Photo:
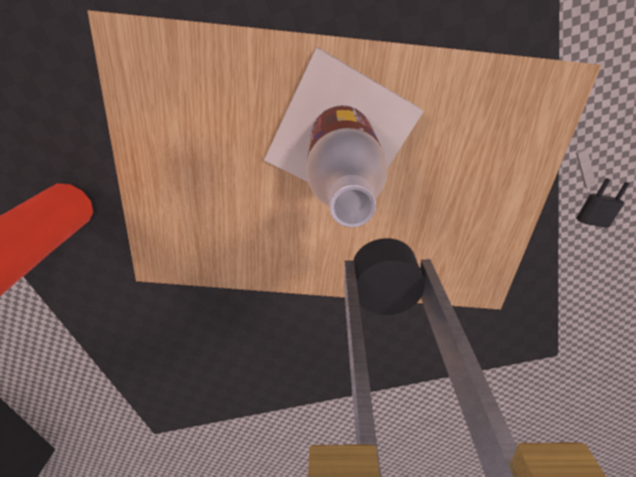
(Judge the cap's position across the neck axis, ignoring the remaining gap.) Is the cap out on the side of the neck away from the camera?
Yes

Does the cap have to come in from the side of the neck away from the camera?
Yes

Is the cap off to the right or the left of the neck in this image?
The right
